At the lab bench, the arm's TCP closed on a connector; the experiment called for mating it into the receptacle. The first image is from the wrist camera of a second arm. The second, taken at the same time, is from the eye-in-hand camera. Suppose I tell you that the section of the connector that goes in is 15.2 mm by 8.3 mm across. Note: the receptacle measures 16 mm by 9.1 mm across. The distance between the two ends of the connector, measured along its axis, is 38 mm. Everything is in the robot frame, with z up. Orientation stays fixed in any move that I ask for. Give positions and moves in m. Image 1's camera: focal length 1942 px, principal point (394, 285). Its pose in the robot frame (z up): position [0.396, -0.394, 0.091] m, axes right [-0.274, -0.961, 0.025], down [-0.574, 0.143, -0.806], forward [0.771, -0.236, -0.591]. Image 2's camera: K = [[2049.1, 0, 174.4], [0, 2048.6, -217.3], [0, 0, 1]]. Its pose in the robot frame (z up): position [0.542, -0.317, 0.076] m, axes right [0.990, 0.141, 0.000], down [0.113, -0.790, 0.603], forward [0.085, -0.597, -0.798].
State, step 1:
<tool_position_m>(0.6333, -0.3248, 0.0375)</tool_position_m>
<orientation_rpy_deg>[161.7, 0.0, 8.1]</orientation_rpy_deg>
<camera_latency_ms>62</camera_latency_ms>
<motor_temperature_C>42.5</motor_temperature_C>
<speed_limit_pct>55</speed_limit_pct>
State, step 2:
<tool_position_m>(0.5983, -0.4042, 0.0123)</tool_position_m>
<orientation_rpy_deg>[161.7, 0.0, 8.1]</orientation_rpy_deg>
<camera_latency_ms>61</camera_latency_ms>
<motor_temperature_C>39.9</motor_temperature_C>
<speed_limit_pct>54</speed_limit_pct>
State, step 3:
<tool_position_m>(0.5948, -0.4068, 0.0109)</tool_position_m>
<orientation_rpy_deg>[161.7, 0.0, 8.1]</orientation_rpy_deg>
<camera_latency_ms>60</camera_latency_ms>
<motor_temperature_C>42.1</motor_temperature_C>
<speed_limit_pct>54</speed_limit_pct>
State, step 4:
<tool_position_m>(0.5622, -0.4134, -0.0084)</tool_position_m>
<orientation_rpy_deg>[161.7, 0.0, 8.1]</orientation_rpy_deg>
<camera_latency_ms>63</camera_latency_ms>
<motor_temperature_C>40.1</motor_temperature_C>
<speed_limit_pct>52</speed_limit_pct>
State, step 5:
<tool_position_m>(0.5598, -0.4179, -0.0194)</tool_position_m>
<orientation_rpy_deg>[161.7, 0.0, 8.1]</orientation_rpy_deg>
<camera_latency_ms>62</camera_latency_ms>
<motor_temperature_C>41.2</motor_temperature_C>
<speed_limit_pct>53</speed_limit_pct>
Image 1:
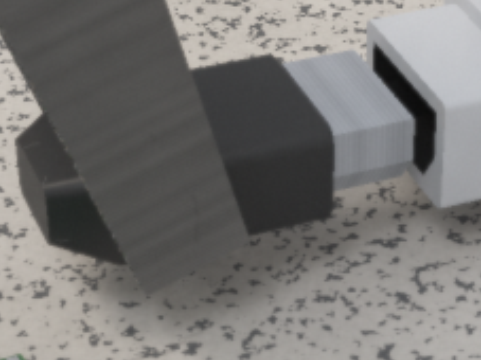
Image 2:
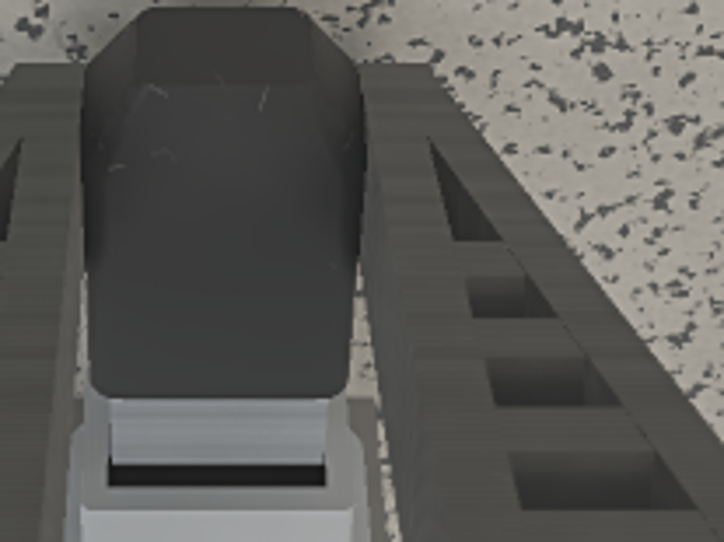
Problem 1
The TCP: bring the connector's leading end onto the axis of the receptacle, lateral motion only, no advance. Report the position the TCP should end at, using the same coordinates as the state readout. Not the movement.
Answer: (0.5598, -0.4179, -0.0194)
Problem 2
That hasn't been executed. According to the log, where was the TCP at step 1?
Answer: (0.6333, -0.3248, 0.0375)
